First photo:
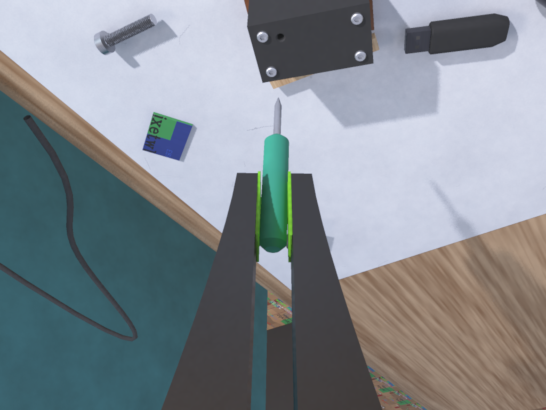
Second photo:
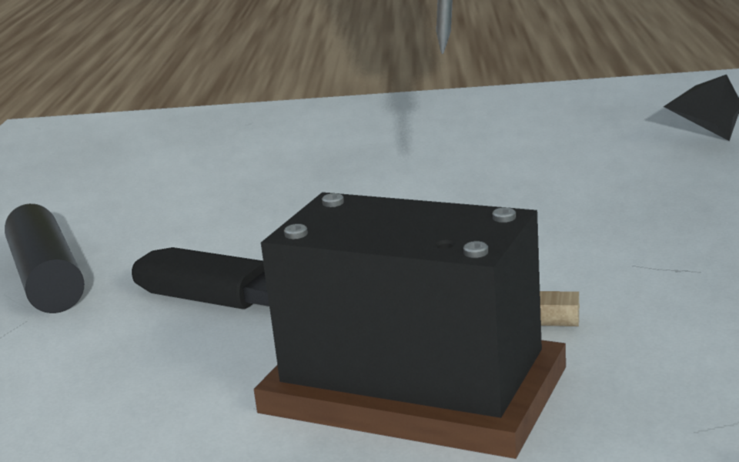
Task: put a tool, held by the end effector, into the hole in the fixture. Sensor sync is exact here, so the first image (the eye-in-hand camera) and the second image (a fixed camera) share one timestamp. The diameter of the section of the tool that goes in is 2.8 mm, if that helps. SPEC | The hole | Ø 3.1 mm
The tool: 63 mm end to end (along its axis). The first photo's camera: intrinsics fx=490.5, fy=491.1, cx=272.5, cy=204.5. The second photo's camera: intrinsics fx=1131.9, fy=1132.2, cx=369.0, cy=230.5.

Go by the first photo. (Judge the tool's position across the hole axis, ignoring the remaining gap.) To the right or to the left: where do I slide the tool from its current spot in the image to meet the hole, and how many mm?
To the right, 0.9 mm
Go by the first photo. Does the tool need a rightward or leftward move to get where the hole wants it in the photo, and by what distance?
Rightward, 0.9 mm
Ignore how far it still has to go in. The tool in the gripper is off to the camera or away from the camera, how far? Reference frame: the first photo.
Away from the camera, 2.0 mm.
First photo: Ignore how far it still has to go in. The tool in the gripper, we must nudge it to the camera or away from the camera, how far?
To the camera, 2.0 mm.
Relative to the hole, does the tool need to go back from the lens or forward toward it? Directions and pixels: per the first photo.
Forward toward the lens, 2.0 mm.
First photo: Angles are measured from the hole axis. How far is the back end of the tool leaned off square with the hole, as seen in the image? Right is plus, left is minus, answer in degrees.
-2°
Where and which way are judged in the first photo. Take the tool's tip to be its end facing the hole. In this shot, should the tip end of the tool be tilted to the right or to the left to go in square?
It should be tilted to the left.
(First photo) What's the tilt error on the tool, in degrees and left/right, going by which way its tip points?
2° right
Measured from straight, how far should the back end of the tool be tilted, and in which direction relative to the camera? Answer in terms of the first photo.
10°, toward the camera
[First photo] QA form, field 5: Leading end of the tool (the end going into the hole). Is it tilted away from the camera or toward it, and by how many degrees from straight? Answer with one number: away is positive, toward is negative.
-10°
